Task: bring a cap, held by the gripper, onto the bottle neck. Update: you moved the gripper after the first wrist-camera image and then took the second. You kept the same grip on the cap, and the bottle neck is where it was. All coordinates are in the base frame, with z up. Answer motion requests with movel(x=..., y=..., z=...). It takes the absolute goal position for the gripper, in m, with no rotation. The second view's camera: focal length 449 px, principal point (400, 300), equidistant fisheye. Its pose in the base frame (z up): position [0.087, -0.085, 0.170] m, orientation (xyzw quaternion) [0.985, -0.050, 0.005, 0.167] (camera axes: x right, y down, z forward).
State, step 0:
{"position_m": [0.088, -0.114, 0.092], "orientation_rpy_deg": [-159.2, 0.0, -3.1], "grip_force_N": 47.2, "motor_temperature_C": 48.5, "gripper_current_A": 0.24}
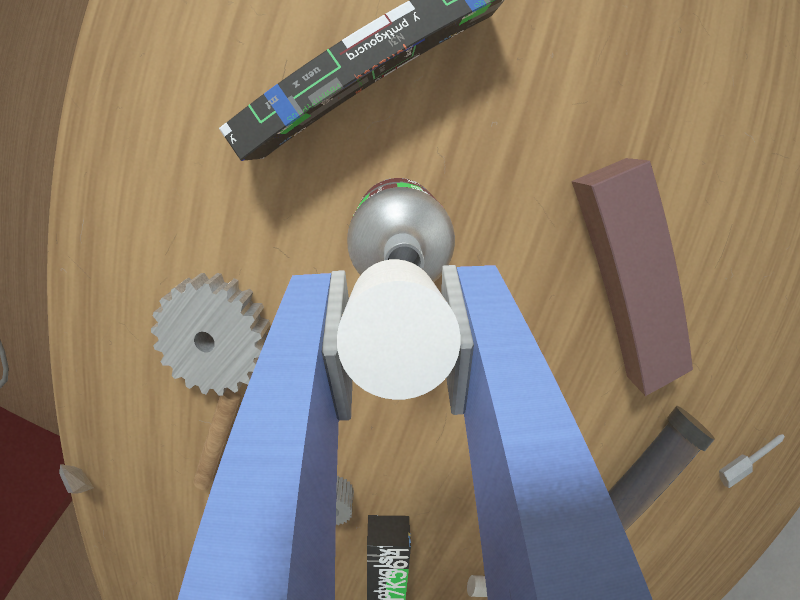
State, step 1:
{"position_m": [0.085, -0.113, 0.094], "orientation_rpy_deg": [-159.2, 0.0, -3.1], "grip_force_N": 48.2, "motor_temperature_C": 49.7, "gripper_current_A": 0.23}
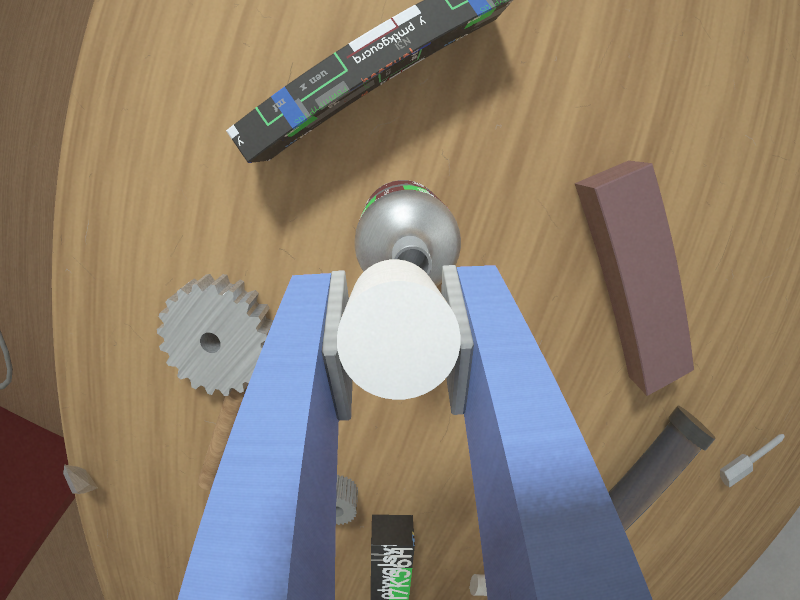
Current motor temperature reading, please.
49.7 C
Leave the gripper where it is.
movel(x=0.085, y=-0.113, z=0.094)
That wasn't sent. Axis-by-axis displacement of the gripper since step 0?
[-0.003, 0.001, 0.002]
